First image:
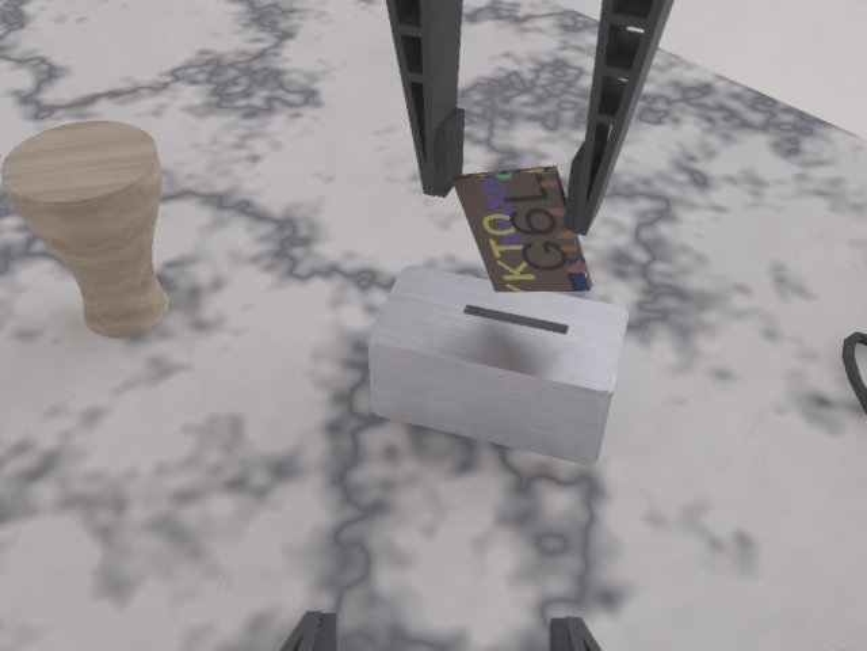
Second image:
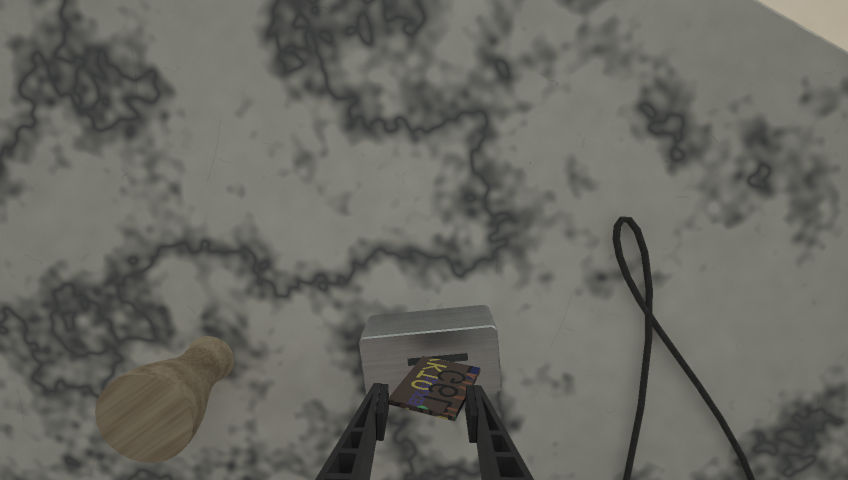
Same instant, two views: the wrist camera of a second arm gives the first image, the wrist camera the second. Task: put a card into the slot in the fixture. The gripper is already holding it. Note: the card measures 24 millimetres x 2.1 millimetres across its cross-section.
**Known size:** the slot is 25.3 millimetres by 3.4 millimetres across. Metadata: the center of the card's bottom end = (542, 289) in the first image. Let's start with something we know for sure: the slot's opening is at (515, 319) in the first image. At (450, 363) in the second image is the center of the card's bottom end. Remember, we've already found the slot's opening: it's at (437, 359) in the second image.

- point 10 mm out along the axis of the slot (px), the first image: (518, 287)
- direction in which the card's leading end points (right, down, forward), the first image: [0.34, 0.75, 0.56]
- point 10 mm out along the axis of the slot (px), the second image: (438, 371)
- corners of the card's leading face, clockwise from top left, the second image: (422, 355), (480, 367), (480, 372), (422, 360)
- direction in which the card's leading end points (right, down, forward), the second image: [0.37, -0.22, 0.90]
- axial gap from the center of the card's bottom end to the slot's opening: 0.0090 m
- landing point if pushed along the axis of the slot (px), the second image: (450, 353)
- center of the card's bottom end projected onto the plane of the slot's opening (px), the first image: (539, 318)
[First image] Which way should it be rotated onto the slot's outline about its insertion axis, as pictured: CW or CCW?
CCW
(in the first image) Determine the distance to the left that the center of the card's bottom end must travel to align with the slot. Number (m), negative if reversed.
0.0056
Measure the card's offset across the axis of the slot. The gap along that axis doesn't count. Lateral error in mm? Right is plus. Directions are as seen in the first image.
5.6 mm
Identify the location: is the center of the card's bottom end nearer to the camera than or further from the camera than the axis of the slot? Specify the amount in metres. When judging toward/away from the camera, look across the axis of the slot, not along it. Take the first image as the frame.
further, 0.0013 m
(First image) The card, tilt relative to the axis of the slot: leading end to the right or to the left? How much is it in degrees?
right, 21°
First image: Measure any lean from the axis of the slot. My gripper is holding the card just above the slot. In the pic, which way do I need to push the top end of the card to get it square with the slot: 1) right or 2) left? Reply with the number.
1
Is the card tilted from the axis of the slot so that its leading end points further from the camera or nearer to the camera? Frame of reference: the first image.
nearer
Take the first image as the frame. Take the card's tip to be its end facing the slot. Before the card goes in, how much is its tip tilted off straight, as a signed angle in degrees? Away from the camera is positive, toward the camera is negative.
-3°
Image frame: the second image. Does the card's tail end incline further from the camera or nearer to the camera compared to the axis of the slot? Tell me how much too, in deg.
further, 1°
